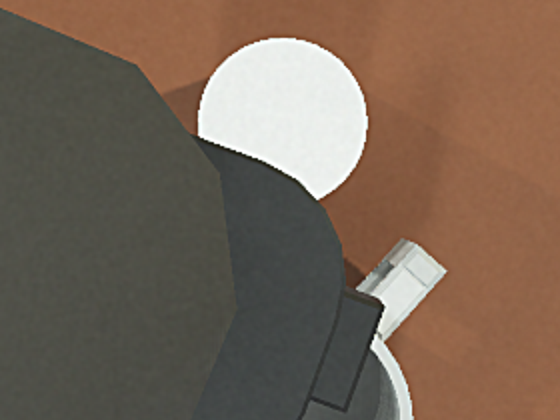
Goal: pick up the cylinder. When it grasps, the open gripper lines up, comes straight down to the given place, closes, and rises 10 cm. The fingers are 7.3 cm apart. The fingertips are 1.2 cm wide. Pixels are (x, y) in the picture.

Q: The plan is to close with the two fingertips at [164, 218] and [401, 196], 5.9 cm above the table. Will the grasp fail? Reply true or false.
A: true
